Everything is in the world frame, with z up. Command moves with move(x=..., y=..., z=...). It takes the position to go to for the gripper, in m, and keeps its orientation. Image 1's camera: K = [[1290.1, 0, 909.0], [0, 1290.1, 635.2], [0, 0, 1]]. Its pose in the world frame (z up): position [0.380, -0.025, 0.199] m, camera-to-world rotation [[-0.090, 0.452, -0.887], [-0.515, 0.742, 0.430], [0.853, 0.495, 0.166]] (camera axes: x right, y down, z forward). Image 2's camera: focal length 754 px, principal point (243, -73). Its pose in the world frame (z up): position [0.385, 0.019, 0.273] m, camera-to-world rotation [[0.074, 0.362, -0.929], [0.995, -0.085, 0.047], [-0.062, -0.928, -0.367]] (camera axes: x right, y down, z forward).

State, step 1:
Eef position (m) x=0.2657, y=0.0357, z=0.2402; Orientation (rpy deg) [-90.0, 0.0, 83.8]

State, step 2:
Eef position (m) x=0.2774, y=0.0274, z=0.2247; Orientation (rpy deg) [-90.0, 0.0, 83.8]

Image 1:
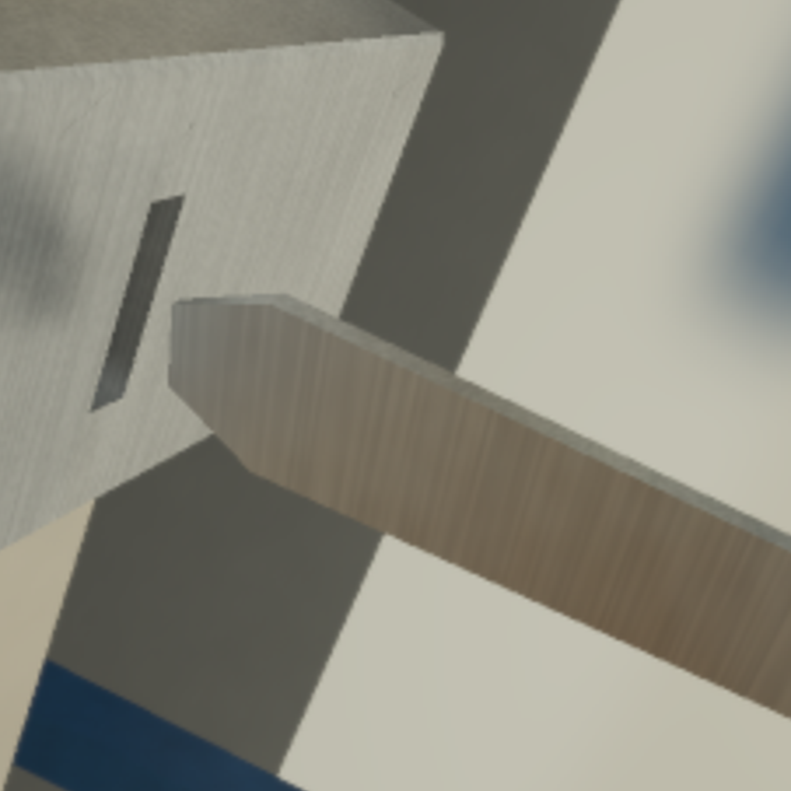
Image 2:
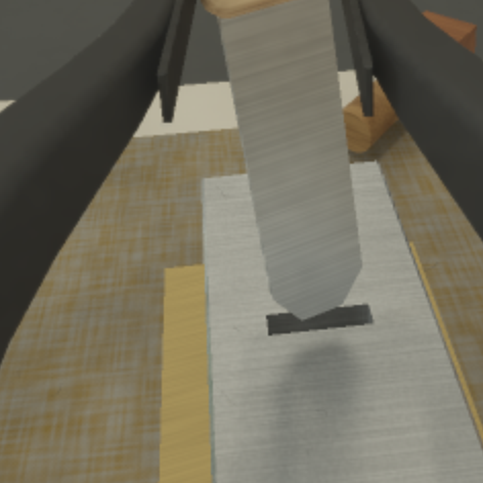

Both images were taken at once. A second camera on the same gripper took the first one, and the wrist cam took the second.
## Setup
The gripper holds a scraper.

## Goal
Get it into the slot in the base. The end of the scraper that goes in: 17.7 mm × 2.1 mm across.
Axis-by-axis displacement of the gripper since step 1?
x=0.0117, y=-0.0083, z=-0.0155
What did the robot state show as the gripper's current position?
x=0.2774, y=0.0274, z=0.2247
